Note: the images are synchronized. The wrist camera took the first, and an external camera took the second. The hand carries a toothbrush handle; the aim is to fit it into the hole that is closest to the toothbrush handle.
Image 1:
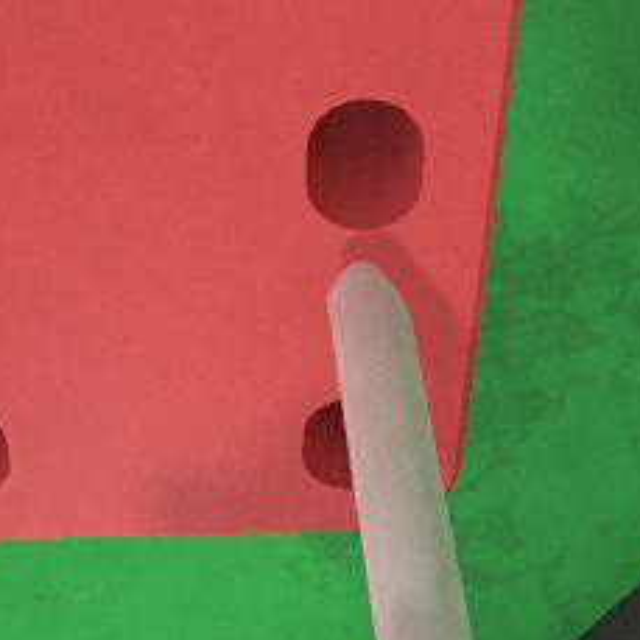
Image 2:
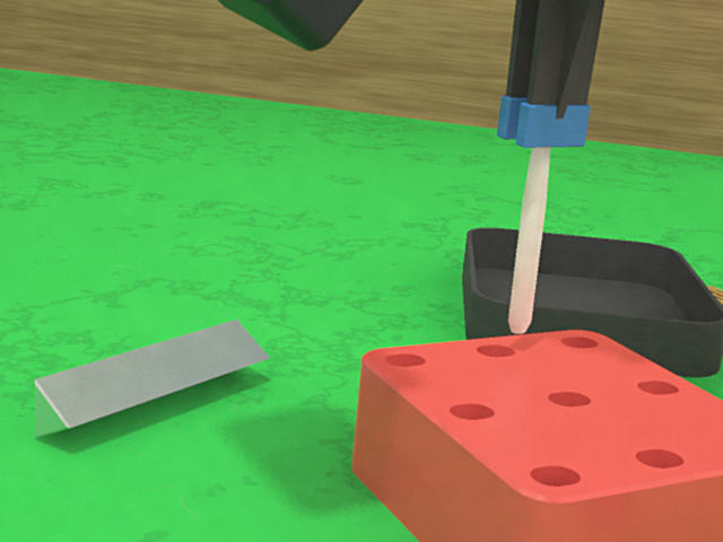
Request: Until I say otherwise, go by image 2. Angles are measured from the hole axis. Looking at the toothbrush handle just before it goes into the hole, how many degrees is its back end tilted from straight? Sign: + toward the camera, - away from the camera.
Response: -2.0°

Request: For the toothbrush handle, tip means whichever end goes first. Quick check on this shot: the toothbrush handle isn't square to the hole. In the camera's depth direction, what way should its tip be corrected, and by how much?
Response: Away from the camera, 2.0°

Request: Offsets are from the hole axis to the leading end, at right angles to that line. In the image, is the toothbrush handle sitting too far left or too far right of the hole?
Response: Right

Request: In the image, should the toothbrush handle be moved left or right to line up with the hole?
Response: Left

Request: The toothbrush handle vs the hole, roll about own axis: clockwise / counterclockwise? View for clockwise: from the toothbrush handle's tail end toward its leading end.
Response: counterclockwise

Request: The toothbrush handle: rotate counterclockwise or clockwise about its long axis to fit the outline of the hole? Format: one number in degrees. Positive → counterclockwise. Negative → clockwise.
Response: -28.1

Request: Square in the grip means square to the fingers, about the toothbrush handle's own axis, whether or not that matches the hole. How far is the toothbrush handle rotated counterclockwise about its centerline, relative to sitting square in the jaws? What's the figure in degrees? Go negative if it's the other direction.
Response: 28.5

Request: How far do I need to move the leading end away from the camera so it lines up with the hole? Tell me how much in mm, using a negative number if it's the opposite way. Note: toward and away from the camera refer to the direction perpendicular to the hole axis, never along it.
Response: -5.0

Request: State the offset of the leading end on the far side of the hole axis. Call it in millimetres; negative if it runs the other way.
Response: 5.0
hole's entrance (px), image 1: (365, 167)
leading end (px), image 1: (365, 284)
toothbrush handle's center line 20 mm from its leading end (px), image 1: (389, 427)
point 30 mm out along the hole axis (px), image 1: (392, 376)
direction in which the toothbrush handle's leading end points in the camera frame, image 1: [-0.15, -0.81, 0.57]
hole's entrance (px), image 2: (495, 350)
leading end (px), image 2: (518, 331)
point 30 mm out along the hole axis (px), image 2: (505, 272)
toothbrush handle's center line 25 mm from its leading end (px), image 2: (526, 266)
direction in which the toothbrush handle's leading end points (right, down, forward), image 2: [-0.08, 0.96, 0.25]
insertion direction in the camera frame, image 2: [-0.08, 0.95, 0.29]
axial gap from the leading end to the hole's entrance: 6.9 mm
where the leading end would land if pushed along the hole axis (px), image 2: (516, 349)
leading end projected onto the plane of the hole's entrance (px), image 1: (360, 241)

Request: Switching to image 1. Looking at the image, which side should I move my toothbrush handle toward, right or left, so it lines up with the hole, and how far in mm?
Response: Right, 1.4 mm

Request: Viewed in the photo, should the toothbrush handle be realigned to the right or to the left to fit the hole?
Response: Right
